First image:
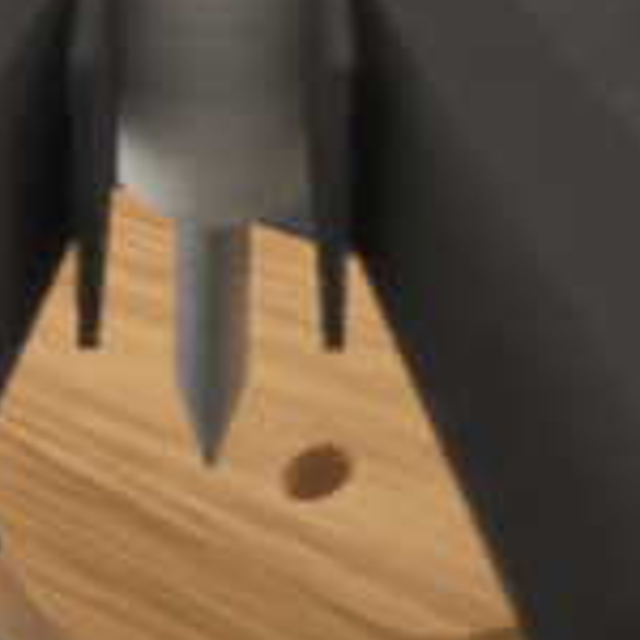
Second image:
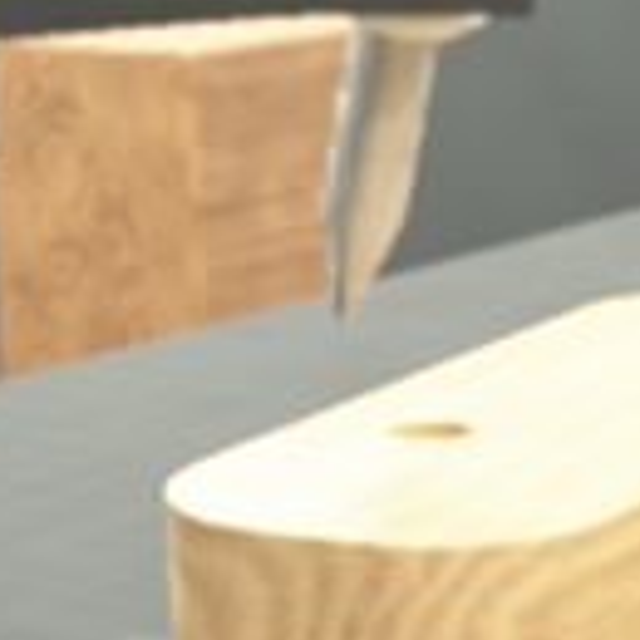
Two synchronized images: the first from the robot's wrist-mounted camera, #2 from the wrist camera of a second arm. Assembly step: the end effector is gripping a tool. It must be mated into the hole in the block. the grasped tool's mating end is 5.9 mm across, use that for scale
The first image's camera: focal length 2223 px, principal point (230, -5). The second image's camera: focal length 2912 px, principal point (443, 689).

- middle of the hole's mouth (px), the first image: (316, 472)
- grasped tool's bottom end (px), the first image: (210, 466)
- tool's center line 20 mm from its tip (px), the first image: (211, 242)
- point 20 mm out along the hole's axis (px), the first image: (231, 284)
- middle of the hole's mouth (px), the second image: (429, 430)
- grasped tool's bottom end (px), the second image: (342, 318)
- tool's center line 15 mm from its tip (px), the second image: (377, 129)
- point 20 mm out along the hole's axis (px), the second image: (423, 146)
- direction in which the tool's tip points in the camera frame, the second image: [-0.18, 0.79, 0.58]
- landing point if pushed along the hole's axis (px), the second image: (345, 416)
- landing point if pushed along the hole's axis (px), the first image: (241, 531)

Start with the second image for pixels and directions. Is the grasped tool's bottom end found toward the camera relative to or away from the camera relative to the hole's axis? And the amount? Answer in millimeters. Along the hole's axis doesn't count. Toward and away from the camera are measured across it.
away, 5.0 mm

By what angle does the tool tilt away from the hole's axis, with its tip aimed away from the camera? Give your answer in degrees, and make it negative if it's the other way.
18.3

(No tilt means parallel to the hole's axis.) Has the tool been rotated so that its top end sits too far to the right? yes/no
yes
